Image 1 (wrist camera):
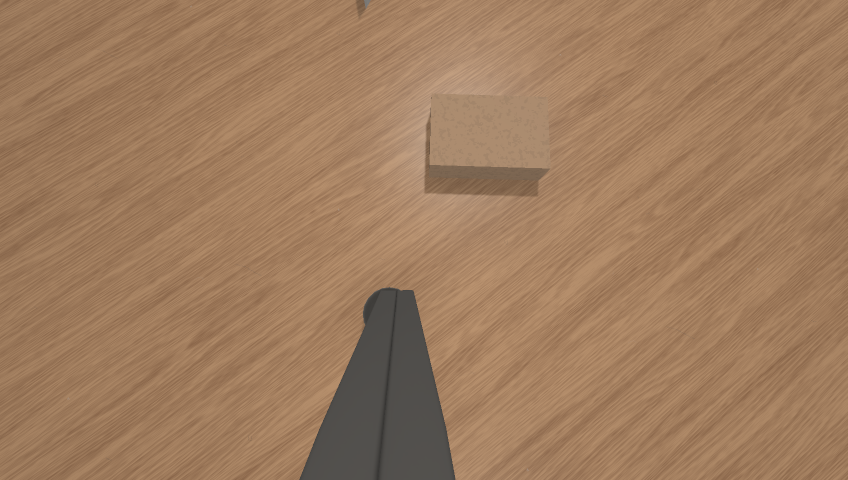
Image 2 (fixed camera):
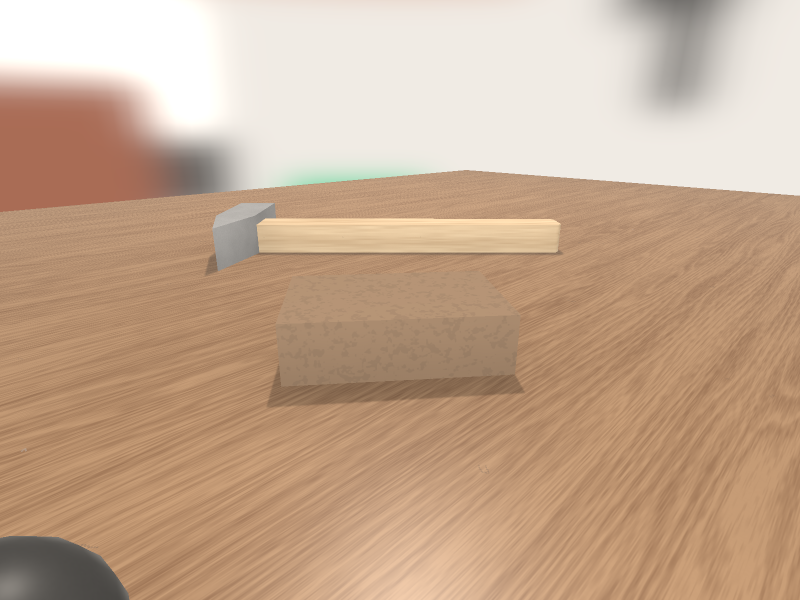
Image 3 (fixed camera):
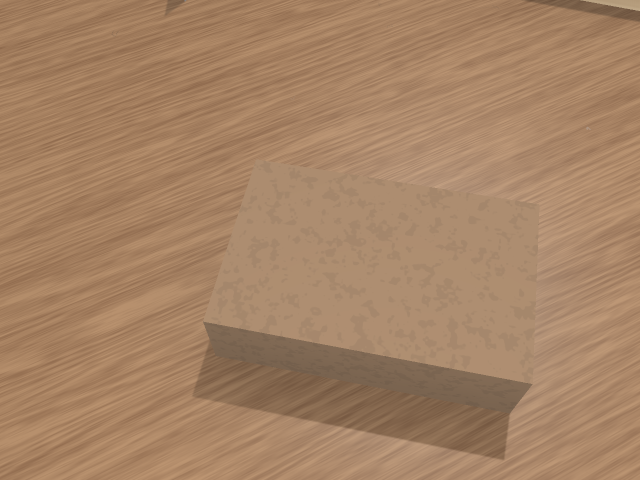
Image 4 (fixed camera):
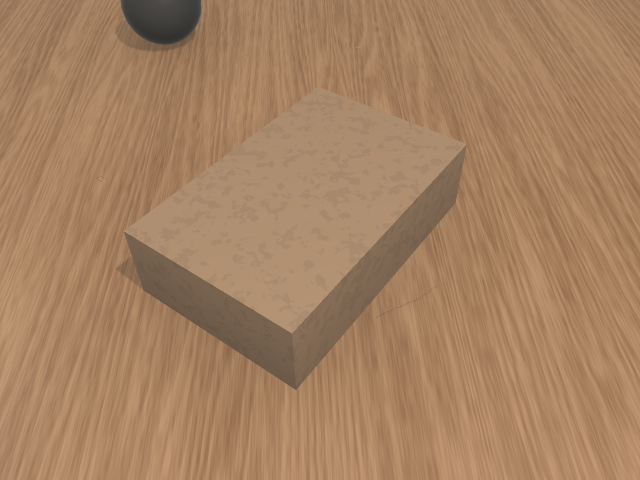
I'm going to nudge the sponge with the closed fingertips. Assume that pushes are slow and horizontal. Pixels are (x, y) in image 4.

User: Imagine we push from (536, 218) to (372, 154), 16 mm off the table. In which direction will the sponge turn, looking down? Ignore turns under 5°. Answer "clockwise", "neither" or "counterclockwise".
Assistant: counterclockwise
